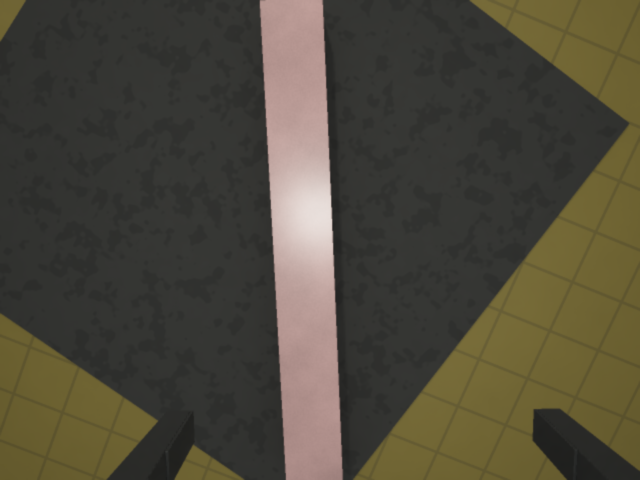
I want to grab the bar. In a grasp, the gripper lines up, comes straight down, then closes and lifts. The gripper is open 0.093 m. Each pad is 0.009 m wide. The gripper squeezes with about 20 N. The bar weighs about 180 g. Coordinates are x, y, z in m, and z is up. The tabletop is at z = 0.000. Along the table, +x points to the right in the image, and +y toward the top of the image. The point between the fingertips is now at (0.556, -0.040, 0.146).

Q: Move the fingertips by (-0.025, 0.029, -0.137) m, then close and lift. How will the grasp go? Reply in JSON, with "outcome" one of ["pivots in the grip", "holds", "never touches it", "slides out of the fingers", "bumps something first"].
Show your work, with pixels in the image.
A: Open fingertips: (222, 256) and (378, 254)
Their height above the table: 0.008 m
Way in: clear.
The fingers overlap it by 0.013 m from their tips.
Width at the pads: 0.033 m
Once gripped, the pads press on it head-on.
Weight: about 180 g
Center of mass: (304, 252), 0.002 m horizontally from the middle of where it's gripped
The pads can hold that.
Answer: {"outcome": "holds"}
